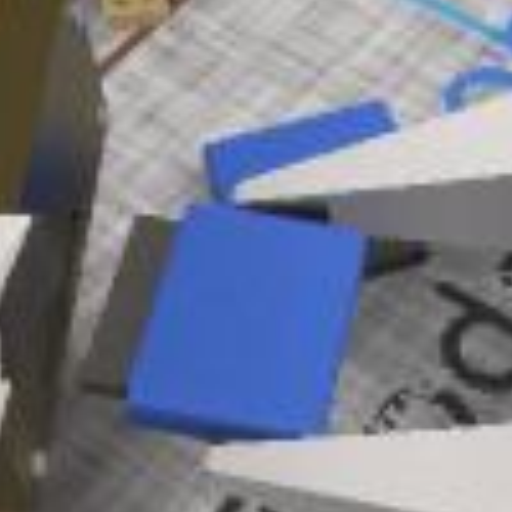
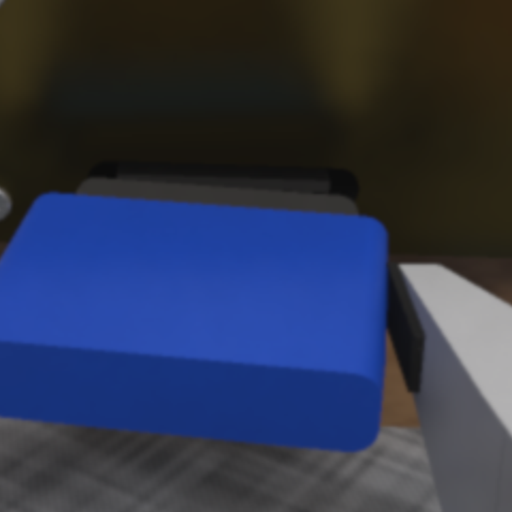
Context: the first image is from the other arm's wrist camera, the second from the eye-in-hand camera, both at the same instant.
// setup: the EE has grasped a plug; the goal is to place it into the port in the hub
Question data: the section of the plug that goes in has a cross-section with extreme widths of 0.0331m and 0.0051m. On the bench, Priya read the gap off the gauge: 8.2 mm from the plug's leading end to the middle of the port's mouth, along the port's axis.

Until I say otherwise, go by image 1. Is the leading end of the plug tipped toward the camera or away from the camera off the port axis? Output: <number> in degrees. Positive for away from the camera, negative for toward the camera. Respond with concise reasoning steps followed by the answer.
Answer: If it were straight, the plug would be seen about 78° from end-on
It's seen about 77° from end-on
Its back end leans 78 - 77 = 1° toward the camera, so its leading end points away from the camera
Answer: 1
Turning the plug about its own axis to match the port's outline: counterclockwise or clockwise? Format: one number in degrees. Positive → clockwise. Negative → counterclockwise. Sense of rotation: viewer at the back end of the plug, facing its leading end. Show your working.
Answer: Across its leading end, its midline runs from (79, 387) to (138, 217)
Matched to the port, that would run from (79, 386) to (138, 219)
So it's rolled about 1° counterclockwise
Answer: 1
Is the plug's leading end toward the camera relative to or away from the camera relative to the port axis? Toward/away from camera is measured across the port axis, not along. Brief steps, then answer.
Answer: Image 1: leading end at (110, 299), port at (61, 295)
Image 2: leading end at (216, 205), port at (223, 185)
Let g be the gap along the axis, d the offset away from image 1's camera, and s the offset downward in image 1
s ≈ 0.5 mm
In image 1 it looks 7.6 mm out along the axis: 0.97 g + 0.24 d = 7.6
In image 2 it looks 2.2 mm out along the axis: 0.37 g + 0.83 d + 0.42 s = 2.2
Solving: g = 8.1 mm, d = -1.2 mm
Answer: toward
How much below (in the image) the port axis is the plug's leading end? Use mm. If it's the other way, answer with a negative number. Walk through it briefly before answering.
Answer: Leading end at (110, 299), port at (61, 295)
Gap along the axis ≈ 8.2 mm
Pushed straight in, it lands at (59, 299)
Its miss has a component of 3.4 px down in the image
Scale that way ≈ 6.29 px/mm
Offset = 3.4 / 6.29 = 0.5 mm
Answer: 0.5
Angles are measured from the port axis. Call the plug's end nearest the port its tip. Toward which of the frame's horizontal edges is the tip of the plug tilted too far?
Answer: Toward the top edge
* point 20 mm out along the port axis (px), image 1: (185, 296)
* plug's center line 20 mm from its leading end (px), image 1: (232, 322)
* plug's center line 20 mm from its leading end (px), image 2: (190, 292)
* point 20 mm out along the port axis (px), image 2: (229, 253)
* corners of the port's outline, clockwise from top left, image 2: (89, 160), (358, 168), (354, 211), (89, 202)
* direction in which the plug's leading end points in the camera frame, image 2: [0.15, -0.46, 0.88]
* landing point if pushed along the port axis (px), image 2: (214, 179)
